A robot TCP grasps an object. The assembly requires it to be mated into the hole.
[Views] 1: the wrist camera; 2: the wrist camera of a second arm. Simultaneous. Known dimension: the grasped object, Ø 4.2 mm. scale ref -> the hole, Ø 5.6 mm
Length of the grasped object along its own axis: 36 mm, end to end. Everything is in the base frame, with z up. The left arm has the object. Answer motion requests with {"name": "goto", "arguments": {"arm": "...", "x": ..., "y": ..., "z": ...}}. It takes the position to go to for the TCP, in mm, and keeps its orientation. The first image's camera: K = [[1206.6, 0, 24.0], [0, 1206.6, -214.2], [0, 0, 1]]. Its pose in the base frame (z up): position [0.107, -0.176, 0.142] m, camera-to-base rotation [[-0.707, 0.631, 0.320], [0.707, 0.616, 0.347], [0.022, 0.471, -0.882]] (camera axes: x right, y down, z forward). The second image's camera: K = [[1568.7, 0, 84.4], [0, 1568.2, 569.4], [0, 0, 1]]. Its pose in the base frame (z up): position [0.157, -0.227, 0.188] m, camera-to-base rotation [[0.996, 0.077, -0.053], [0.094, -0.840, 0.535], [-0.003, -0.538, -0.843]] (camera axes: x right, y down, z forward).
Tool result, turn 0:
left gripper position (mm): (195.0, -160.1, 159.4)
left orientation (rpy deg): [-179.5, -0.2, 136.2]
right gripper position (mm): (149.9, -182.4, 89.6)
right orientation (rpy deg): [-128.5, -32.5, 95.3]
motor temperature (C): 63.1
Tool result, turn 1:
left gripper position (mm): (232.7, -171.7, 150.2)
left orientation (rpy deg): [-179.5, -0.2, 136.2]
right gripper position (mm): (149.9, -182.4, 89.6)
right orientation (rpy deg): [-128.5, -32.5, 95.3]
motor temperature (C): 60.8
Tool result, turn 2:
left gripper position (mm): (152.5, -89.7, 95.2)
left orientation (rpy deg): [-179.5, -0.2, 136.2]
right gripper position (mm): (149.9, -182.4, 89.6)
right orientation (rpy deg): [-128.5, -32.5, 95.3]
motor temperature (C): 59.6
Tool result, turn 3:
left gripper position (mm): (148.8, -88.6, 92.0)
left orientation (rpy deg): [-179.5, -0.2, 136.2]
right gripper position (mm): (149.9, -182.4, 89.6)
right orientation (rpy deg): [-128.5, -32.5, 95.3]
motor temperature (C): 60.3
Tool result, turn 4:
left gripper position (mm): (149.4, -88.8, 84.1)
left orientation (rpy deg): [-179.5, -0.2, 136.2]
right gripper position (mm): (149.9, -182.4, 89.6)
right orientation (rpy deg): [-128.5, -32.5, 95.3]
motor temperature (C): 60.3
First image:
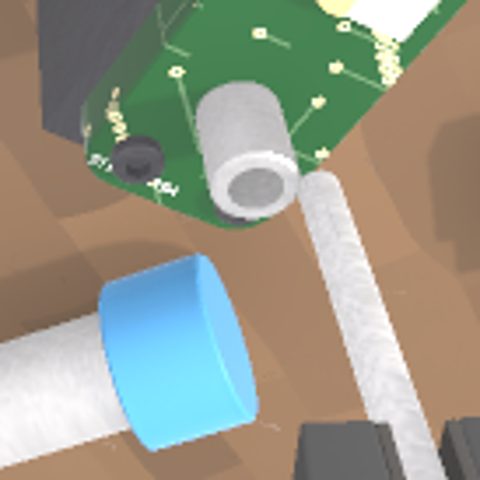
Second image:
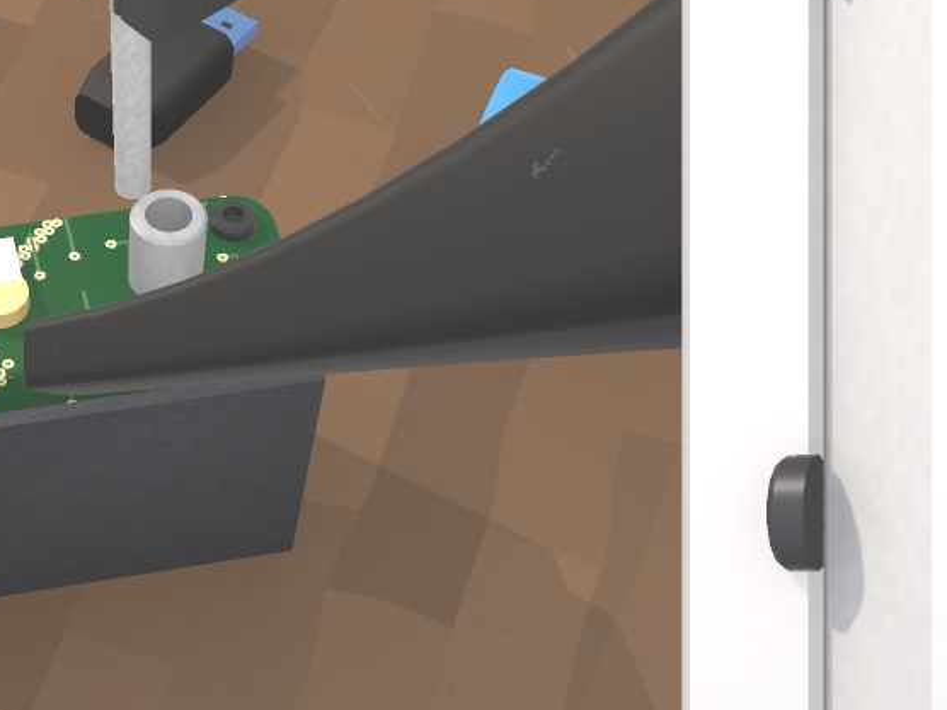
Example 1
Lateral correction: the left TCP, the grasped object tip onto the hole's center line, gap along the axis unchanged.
{"name": "goto", "arguments": {"arm": "left", "x": 153.9, "y": -92.8, "z": 84.1}}

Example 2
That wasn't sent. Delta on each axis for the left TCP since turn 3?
(0.6, -0.2, -7.9)

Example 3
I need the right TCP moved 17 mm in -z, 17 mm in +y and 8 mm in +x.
{"name": "goto", "arguments": {"arm": "right", "x": 157.9, "y": -165.4, "z": 72.6}}
